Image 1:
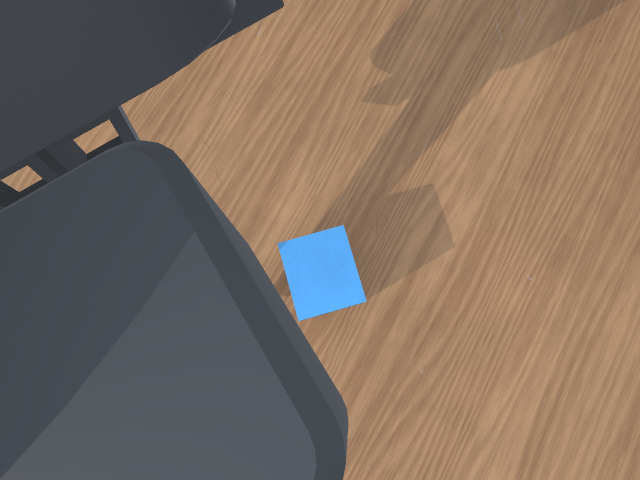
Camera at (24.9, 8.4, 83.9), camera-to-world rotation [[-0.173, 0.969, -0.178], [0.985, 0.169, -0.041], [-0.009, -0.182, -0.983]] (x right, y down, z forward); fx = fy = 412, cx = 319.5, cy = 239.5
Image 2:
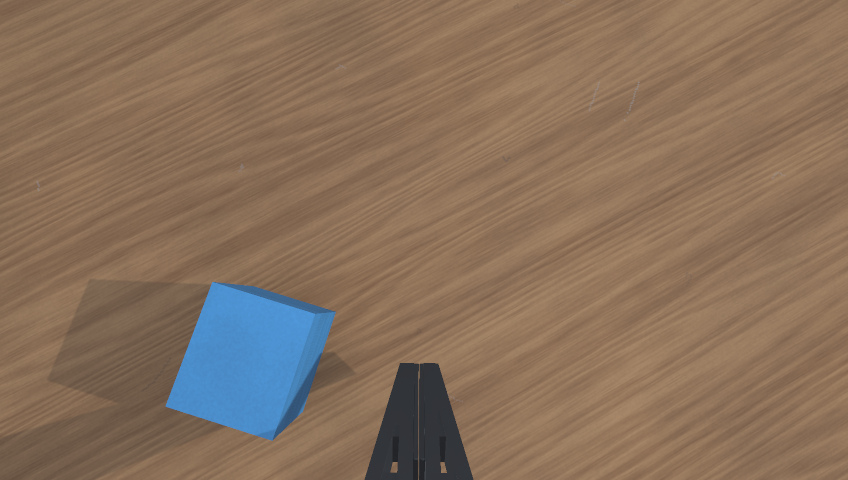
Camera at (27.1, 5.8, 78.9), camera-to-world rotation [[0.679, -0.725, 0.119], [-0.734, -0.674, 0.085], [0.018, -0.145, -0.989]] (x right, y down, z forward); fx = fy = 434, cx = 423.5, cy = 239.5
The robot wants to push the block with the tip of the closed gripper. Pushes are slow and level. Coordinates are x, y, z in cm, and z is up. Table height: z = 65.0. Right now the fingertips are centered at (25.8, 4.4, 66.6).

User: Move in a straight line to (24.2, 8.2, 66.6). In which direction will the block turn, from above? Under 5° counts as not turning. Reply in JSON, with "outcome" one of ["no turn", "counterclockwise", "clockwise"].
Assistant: {"outcome": "counterclockwise"}

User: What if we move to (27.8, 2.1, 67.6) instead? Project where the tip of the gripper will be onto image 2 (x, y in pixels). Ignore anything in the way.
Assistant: (539, 384)

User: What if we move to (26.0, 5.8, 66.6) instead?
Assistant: (390, 333)

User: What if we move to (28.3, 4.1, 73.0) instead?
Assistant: (570, 329)
